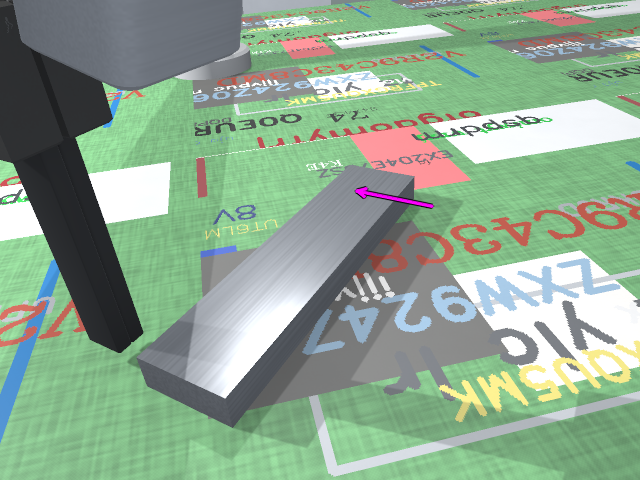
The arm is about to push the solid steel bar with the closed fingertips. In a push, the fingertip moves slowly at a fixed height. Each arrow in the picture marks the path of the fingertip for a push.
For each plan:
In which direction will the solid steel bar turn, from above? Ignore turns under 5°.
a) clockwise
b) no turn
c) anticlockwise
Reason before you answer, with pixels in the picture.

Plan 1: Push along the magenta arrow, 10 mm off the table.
Center of mass: (307, 260)
Path: (431, 206) to (357, 191)
Looking along the push, its line passes 67 mm right of the center of mass.
Pushing on the right turns it counterclockwise.
Answer: c
